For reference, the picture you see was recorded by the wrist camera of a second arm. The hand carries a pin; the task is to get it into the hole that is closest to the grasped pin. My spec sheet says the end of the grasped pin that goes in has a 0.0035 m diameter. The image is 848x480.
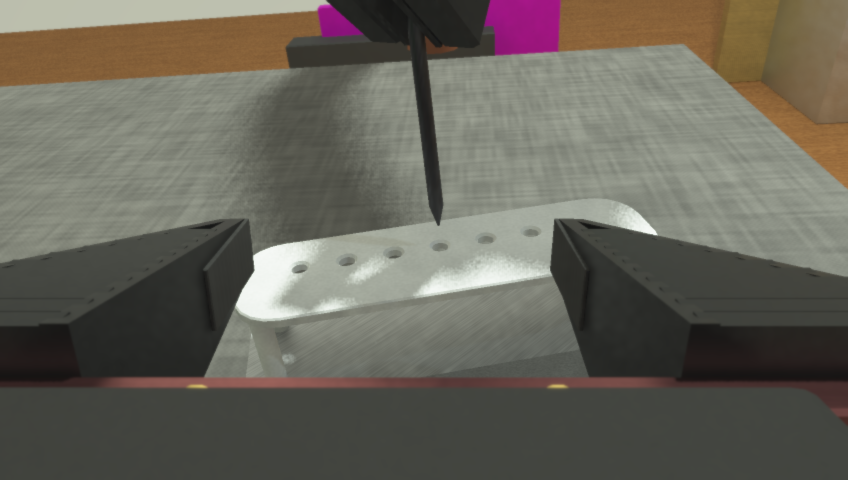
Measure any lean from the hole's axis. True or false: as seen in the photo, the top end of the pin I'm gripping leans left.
True

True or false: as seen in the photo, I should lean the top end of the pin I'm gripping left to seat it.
False

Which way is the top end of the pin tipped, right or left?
It's tipped left.

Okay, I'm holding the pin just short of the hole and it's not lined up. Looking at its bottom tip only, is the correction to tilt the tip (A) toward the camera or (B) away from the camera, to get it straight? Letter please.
B

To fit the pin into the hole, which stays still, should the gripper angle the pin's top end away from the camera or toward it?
Angle the top end 9.3 degrees toward the camera.

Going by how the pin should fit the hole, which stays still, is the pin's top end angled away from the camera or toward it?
The top end is angled 9.3 degrees away from the camera.
